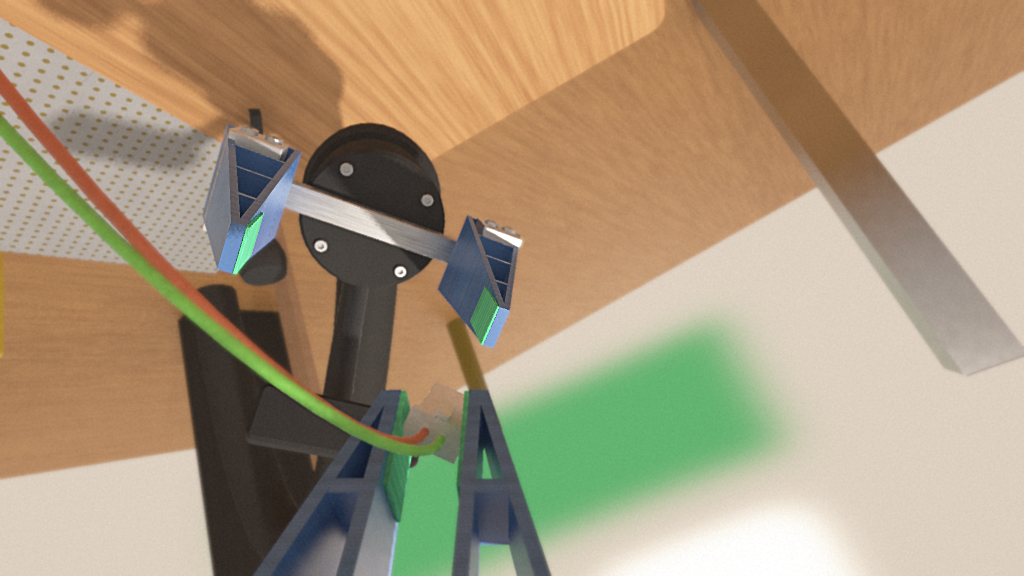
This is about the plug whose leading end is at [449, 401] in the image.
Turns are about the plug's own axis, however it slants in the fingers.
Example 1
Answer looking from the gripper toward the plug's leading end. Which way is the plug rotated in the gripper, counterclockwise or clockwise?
clockwise
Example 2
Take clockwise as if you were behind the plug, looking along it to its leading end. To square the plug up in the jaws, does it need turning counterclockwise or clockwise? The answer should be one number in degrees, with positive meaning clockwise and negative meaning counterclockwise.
-25
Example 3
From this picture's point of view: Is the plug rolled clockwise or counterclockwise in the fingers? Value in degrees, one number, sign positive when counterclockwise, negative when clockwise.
-25
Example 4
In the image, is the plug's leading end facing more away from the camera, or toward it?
away
